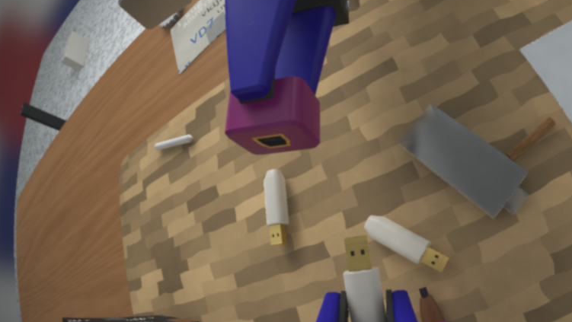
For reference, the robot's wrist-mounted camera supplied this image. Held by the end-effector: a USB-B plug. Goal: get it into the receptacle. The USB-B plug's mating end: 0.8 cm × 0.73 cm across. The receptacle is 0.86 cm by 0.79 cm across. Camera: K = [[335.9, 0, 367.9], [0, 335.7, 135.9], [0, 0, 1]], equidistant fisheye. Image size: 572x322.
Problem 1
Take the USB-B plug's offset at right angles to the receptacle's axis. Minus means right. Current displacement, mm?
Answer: -27 mm
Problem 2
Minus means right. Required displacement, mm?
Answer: 27 mm
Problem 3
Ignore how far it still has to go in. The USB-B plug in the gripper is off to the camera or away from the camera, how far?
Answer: Away from the camera, 19 mm.
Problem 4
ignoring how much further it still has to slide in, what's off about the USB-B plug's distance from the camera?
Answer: it's too far
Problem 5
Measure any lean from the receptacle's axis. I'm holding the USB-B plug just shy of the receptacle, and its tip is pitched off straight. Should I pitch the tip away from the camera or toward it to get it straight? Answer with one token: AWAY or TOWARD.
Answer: AWAY
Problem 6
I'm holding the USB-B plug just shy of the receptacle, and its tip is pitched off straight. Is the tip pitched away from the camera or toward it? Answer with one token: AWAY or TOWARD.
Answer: TOWARD
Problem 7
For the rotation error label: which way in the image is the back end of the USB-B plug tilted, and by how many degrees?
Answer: Right, 6°
